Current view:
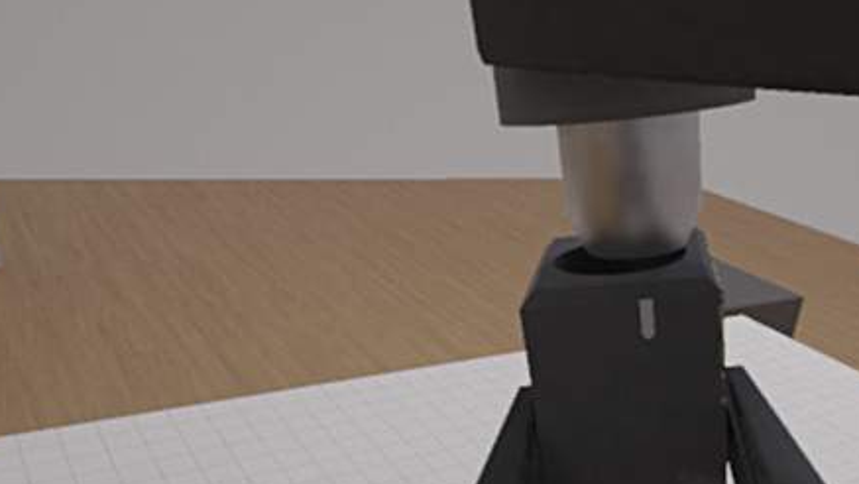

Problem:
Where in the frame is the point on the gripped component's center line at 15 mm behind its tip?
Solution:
[629, 150]
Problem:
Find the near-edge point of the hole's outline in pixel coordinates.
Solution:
[620, 274]
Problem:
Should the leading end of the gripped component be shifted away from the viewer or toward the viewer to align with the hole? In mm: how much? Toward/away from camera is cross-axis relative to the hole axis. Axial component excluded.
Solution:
0 mm
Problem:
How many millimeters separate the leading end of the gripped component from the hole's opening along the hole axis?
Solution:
1 mm
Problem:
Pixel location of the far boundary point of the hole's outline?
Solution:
[619, 239]
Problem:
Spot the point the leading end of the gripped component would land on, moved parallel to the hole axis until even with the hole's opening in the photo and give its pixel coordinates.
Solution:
[637, 254]
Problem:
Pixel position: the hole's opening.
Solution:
[619, 255]
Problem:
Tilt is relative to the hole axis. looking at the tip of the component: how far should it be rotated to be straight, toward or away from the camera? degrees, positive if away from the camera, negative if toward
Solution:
+2°
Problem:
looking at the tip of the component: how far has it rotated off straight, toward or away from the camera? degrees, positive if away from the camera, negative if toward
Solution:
-2°
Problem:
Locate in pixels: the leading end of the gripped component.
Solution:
[636, 246]
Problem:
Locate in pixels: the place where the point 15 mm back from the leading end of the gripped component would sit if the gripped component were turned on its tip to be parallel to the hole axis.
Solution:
[629, 150]
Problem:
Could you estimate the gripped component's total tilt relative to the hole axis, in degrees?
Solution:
2
